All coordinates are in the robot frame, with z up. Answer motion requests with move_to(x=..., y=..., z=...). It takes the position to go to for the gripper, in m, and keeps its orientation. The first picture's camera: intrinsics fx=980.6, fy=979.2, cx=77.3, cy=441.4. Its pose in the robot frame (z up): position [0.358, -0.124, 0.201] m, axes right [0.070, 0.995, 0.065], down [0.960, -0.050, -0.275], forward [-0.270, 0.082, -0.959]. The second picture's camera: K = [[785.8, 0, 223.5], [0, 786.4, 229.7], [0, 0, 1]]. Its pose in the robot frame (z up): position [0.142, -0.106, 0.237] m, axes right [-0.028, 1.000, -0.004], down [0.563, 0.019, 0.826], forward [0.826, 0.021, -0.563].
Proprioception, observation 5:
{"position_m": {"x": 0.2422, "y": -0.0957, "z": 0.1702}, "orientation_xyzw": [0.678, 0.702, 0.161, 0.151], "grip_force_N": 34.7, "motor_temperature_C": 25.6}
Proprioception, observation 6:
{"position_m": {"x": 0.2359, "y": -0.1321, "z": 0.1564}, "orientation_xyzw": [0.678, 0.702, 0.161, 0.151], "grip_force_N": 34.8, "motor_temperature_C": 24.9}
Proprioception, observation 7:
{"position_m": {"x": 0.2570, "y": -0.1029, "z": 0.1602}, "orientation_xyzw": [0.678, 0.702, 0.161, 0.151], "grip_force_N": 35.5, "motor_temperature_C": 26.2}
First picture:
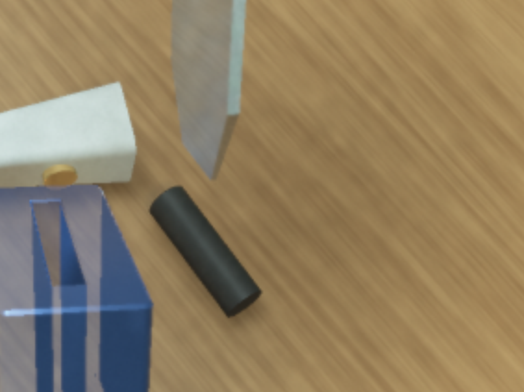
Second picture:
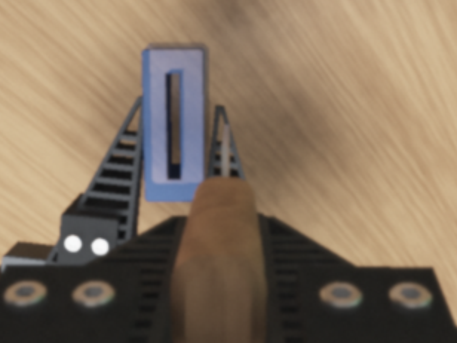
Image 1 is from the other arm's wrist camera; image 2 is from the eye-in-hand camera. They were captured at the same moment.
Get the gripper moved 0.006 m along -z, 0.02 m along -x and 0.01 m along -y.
move_to(x=0.2370, y=-0.1129, z=0.1542)
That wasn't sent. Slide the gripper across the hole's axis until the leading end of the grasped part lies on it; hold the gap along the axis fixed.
move_to(x=0.2496, y=-0.1175, z=0.1535)
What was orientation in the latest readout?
[0.678, 0.702, 0.161, 0.151]
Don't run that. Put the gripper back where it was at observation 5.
move_to(x=0.2422, y=-0.0957, z=0.1702)
